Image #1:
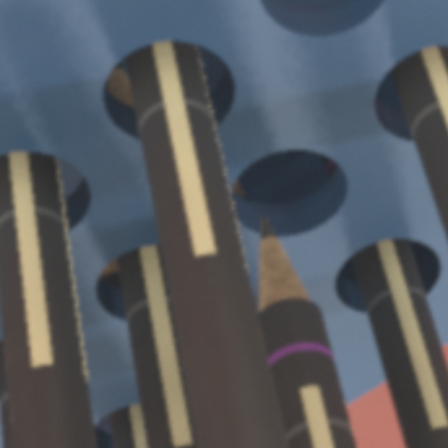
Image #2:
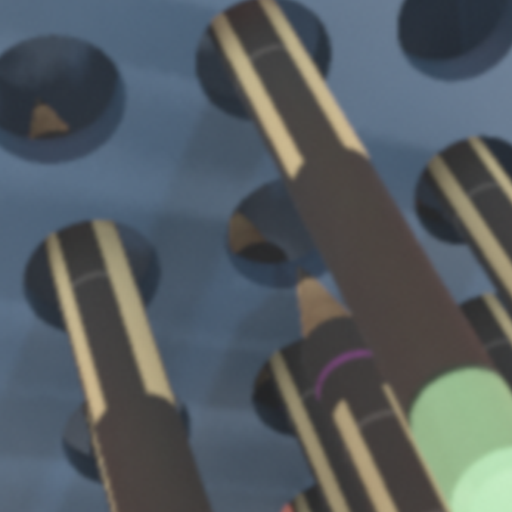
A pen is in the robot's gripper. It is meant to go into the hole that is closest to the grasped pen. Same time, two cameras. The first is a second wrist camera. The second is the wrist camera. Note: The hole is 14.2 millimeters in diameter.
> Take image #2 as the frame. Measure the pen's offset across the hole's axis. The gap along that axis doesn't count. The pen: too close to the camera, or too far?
Too far
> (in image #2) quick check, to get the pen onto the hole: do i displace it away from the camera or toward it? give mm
toward the camera, 4.3 mm
